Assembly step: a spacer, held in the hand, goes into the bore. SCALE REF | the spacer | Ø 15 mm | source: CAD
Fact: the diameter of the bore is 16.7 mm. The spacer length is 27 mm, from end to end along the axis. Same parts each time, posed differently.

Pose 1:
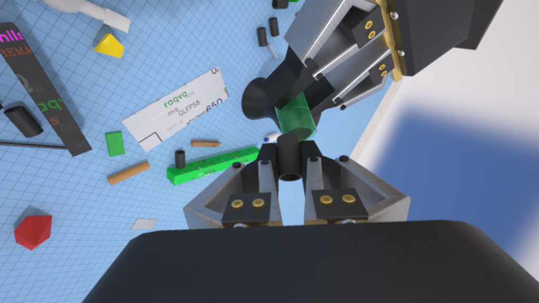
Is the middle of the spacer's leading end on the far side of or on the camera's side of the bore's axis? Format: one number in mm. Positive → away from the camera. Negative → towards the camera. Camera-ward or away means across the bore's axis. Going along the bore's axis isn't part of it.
-5.0
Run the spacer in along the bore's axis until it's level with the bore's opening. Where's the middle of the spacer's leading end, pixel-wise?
(286, 135)

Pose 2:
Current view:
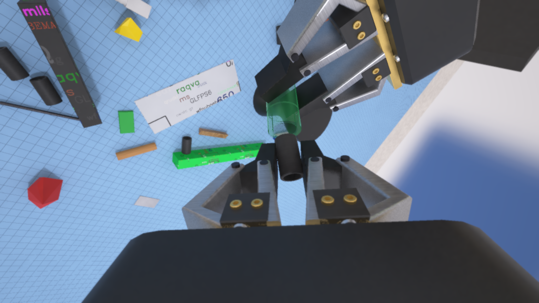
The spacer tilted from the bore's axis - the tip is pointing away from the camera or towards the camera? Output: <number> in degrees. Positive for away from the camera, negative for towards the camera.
0
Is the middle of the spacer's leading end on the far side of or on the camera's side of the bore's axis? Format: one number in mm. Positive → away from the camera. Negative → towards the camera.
-2.5
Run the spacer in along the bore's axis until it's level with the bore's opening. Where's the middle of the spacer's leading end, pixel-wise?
(284, 128)

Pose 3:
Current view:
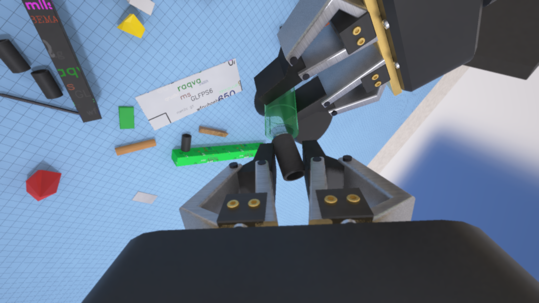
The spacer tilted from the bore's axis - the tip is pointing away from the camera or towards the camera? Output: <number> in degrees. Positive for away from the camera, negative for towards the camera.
+2
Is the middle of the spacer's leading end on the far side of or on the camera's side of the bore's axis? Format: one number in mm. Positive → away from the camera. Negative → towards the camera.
-2.6
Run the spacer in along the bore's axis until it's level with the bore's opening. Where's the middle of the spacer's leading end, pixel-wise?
(281, 131)

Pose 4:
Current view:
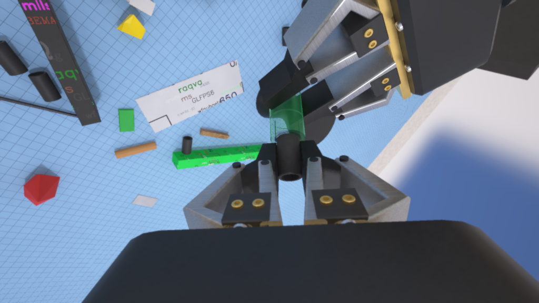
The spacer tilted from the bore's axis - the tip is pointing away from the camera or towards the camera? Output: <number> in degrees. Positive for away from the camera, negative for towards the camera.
0
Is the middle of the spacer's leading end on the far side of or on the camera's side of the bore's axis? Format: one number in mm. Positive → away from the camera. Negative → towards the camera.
0.0
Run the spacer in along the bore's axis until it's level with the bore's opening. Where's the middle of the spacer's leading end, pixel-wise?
(287, 139)

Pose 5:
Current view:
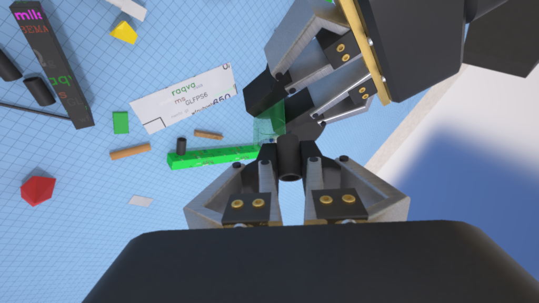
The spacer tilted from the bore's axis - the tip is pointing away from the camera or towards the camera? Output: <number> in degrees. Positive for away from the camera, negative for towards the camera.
-1
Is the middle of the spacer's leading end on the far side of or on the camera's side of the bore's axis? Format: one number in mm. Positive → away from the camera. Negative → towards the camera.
-7.9
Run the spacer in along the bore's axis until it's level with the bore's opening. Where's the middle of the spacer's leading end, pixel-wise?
(287, 138)

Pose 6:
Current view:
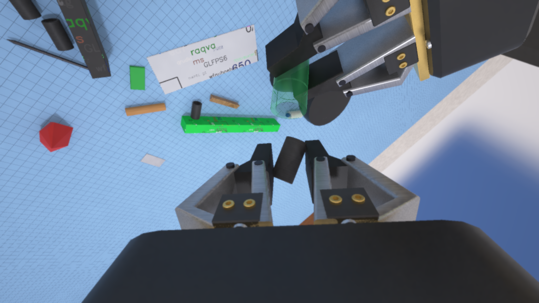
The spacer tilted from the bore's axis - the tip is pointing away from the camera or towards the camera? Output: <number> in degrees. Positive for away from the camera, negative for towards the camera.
-14
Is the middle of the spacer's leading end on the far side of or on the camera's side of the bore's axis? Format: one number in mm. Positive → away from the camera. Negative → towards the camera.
+8.4
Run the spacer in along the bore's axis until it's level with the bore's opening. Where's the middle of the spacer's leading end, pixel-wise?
(298, 117)

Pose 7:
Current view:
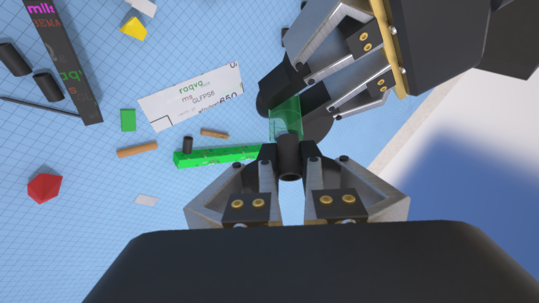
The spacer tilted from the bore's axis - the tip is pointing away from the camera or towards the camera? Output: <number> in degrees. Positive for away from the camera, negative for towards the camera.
0
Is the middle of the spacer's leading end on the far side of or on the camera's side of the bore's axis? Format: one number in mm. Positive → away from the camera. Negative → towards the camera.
-3.8
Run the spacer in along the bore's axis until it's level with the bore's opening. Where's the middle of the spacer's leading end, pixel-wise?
(287, 135)

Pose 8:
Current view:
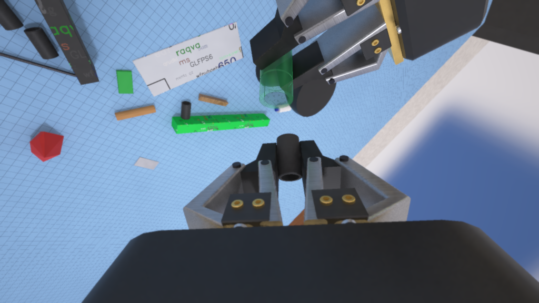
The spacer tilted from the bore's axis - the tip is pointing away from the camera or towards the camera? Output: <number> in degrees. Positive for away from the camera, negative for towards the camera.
+7
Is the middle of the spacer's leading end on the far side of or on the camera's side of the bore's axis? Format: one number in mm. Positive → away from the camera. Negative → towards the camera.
+5.7
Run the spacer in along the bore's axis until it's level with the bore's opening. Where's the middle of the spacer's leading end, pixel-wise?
(287, 104)
